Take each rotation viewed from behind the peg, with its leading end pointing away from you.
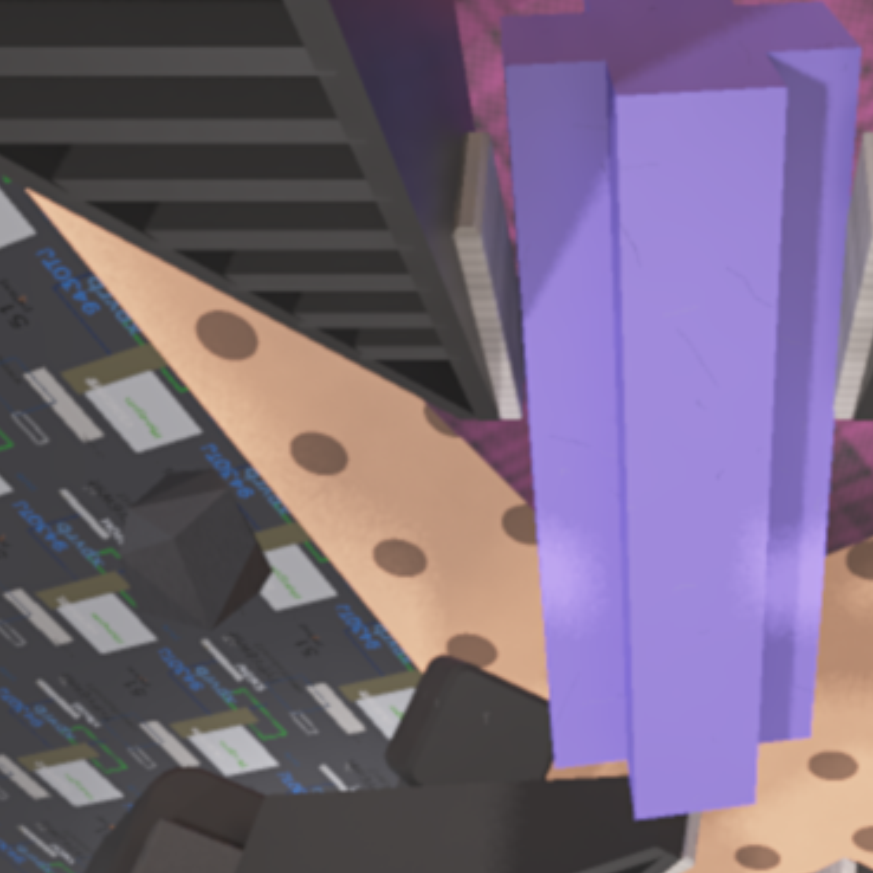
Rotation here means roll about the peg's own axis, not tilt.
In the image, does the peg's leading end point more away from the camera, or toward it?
away

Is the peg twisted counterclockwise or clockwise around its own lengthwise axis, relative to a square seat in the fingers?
counterclockwise

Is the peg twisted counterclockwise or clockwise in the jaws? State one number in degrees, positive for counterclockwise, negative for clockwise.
8
